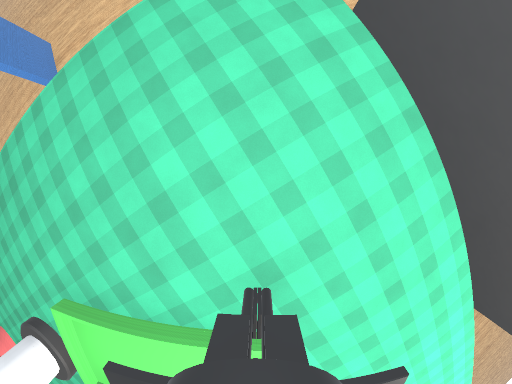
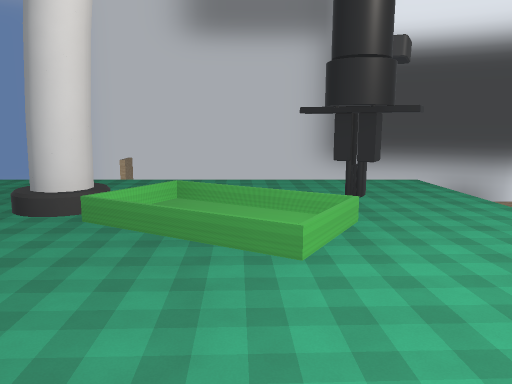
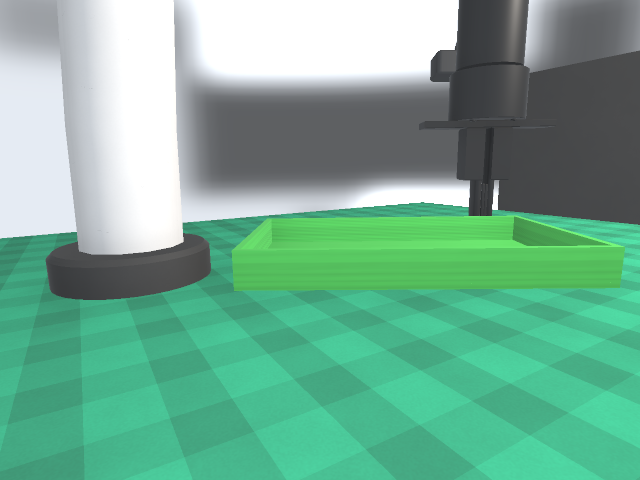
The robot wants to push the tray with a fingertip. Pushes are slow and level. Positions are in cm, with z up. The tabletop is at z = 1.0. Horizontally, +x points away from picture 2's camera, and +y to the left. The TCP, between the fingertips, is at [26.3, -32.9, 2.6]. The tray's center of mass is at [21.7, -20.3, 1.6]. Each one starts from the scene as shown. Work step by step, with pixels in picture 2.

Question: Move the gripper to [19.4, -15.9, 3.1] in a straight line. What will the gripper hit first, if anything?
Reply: Path of the gripper's tip: [355, 195] to [163, 202]
Height above the table: 1.6 cm to 2.1 cm
After 4.2 cm, a finger hits the tray at [314, 192].
Answer: The tray

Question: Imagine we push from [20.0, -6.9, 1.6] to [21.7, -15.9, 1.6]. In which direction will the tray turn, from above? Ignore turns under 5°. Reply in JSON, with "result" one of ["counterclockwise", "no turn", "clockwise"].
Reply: Center of mass: [221, 214]
Path: [56, 218] to [170, 214]
Looking along the push, its line passes 0.8 cm left of the center of mass.
Pushing on the left turns it clockwise.
Answer: {"result": "clockwise"}

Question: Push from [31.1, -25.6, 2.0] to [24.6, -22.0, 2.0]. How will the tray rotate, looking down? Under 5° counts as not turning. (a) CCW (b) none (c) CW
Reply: Center of mass: [221, 214]
Path: [277, 193] to [241, 204]
The line of the push goes through the center of mass.
That leaves almost no lever to turn it.
Answer: b

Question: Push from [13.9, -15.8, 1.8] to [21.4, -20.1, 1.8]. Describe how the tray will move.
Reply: Center of mass: [221, 214]
Path: [144, 236] to [218, 213]
Looking along the push, its line passes 0.1 cm left of the center of mass.
That leaves almost no lever to turn it.
Answer: It slides along with almost no turn.

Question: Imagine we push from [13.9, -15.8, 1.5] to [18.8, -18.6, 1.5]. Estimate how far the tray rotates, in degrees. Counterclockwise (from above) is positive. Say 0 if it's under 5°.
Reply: Center of mass: [221, 214]
Path: [144, 240] to [197, 223]
The line of the push goes through the center of mass.
That leaves almost no lever to turn it.
Answer: 0
